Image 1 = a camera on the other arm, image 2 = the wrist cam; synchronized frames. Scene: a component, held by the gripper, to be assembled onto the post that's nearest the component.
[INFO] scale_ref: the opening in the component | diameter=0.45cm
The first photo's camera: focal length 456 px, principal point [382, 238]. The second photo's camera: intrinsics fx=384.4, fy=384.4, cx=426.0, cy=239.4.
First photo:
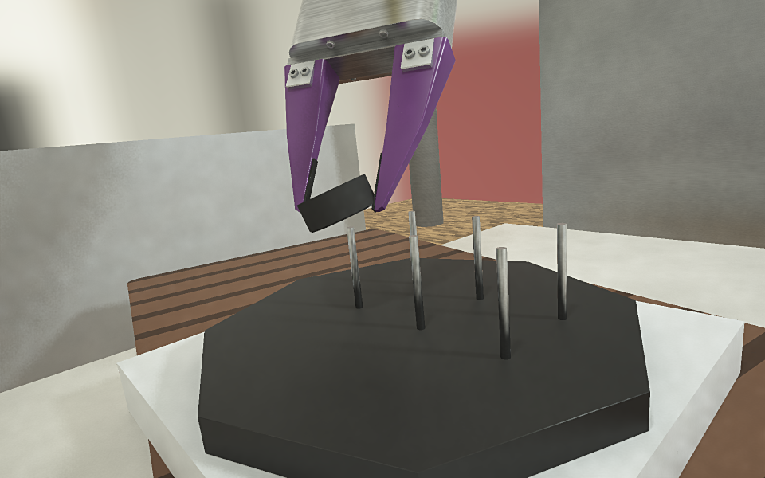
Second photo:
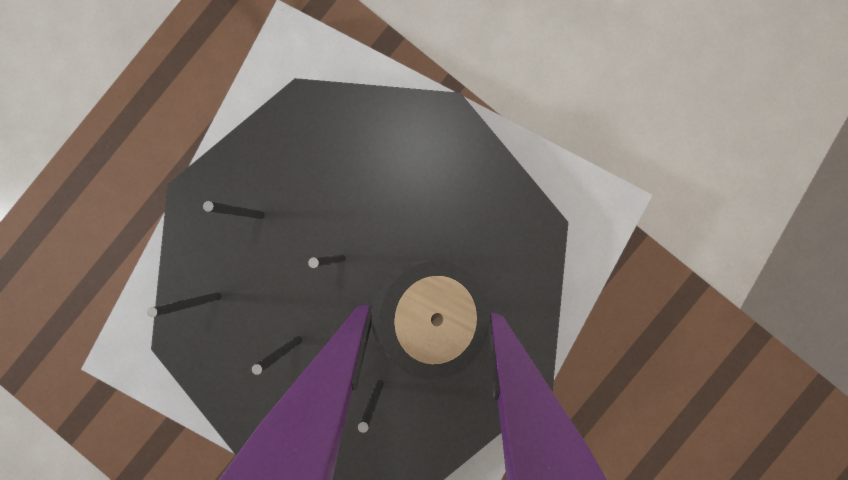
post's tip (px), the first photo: [350, 227]
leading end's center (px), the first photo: [344, 217]
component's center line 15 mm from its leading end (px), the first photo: [331, 191]
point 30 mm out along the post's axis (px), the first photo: [343, 171]
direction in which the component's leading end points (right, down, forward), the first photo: [0.42, 0.90, 0.14]
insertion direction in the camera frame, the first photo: [0.10, 0.97, 0.22]
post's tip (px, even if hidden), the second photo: [420, 320]
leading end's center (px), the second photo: [422, 313]
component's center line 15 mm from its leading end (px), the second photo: [436, 319]
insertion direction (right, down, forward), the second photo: [0.02, 0.01, 1.00]
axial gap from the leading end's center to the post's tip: 6 mm
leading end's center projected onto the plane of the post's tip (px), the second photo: [423, 310]
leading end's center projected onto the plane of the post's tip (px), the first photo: [345, 228]
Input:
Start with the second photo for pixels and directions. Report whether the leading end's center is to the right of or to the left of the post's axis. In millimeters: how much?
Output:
right, 1 mm
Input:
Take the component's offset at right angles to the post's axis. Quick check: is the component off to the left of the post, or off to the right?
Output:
It's off to the right.
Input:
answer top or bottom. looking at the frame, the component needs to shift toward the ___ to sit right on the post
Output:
bottom
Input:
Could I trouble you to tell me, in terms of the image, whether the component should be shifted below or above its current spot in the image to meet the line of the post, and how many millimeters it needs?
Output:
Below, 4 mm
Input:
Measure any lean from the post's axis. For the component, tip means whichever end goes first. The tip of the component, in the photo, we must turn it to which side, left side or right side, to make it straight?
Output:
right
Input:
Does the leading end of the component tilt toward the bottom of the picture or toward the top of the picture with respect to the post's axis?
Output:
down
